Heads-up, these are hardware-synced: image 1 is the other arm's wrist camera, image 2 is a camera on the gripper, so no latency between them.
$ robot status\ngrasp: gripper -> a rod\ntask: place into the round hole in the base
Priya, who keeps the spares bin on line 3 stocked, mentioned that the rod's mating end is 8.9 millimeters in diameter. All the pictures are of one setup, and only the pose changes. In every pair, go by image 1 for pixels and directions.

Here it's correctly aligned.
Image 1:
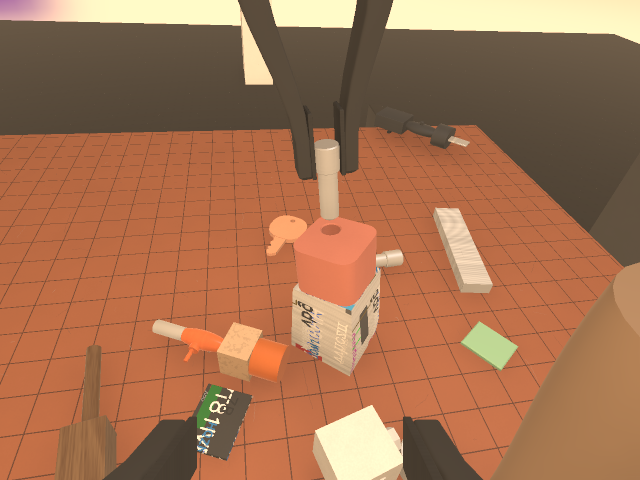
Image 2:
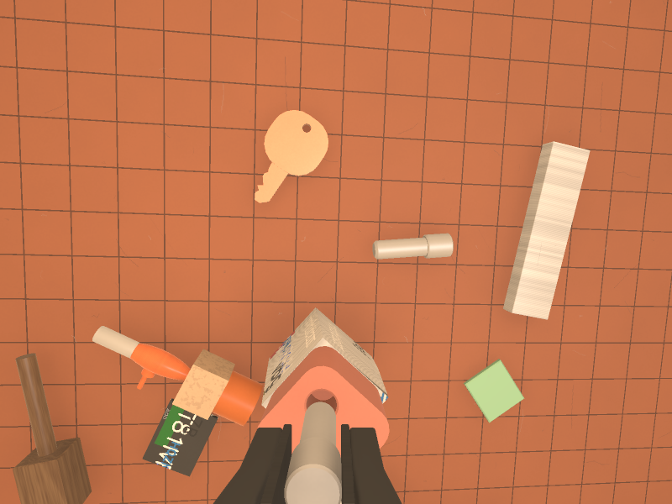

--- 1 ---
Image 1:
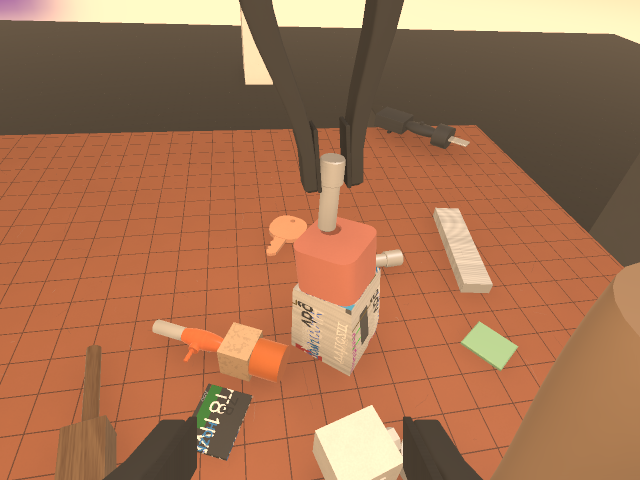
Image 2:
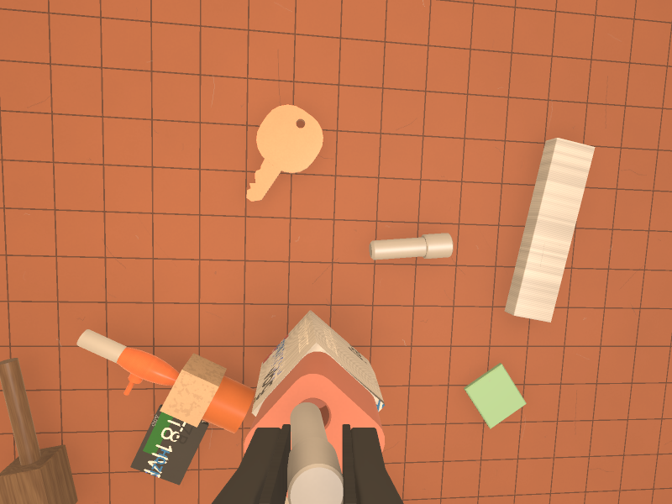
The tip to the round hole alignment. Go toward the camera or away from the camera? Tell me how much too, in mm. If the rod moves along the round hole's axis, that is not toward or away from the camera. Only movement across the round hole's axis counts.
0.2 mm away
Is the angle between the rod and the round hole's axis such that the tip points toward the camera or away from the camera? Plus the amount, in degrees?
2° toward
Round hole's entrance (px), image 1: (330, 228)
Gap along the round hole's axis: 0.6 mm

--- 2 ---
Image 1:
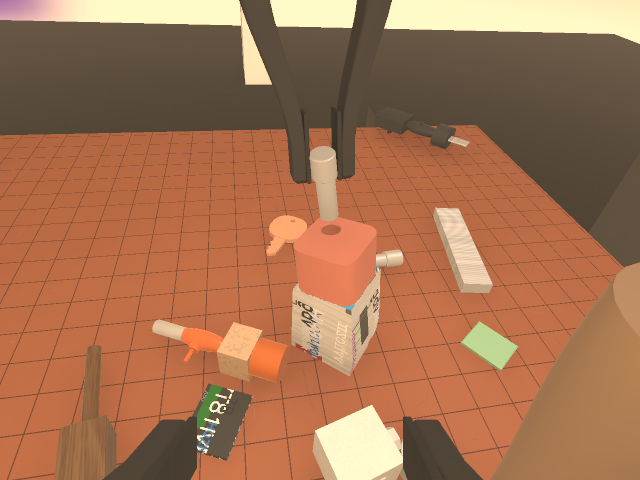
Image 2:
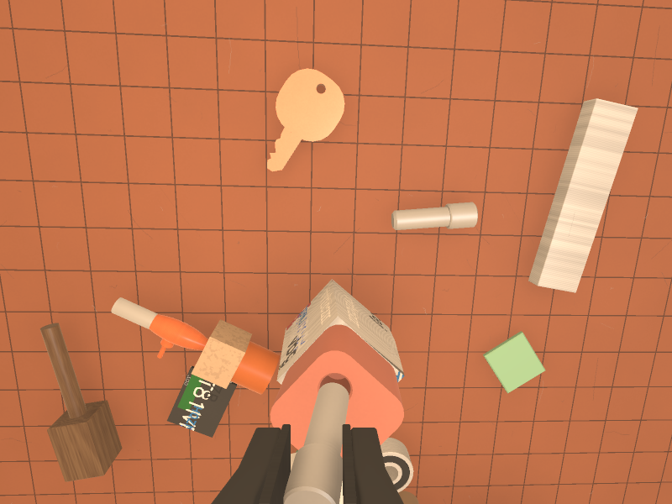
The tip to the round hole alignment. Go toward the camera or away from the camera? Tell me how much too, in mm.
1.7 mm toward
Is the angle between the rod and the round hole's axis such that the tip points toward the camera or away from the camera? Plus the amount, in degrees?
11° away
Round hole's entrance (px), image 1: (330, 228)
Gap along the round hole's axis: 6.0 mm
